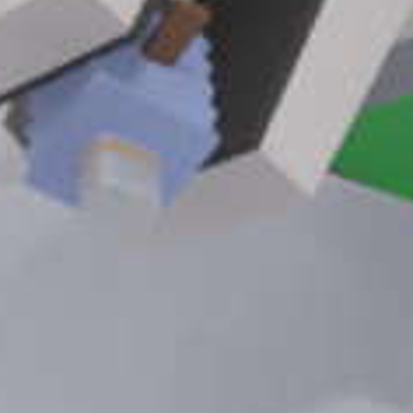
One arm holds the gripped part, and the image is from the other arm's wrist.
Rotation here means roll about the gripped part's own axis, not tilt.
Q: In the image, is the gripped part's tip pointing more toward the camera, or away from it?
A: Toward

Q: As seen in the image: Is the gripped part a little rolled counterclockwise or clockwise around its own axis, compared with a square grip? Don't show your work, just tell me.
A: Counterclockwise

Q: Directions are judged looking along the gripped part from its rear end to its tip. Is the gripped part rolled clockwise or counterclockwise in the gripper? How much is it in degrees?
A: Clockwise, 17°

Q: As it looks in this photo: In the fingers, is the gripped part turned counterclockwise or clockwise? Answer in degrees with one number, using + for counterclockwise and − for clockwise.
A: 17
